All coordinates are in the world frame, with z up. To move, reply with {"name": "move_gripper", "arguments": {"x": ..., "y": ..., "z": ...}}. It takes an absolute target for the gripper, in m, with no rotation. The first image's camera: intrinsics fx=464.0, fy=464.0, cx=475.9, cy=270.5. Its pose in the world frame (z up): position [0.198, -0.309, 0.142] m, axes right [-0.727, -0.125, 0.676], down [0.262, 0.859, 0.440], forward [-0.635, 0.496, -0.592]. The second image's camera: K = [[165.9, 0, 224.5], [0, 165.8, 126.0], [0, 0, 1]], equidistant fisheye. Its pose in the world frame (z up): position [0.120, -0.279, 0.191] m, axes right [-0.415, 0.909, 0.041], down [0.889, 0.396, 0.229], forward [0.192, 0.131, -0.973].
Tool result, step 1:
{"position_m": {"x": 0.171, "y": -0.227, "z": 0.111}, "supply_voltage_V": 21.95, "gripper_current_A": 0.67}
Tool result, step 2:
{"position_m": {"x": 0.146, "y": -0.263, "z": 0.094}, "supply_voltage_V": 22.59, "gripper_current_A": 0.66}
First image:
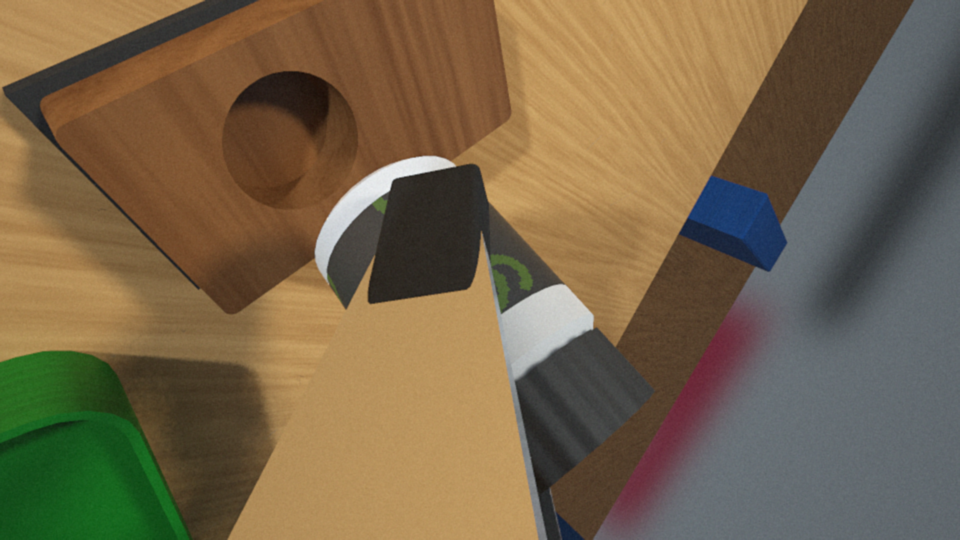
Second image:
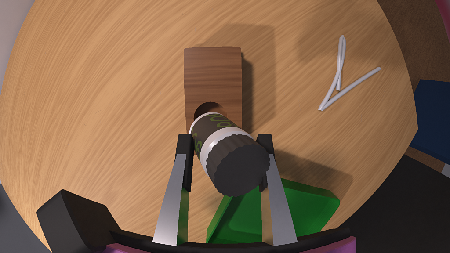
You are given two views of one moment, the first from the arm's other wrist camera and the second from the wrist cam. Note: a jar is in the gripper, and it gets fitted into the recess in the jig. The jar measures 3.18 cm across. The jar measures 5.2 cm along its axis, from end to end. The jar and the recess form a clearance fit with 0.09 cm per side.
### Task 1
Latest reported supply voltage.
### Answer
22.59 V

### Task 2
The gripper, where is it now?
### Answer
{"x": 0.146, "y": -0.263, "z": 0.094}
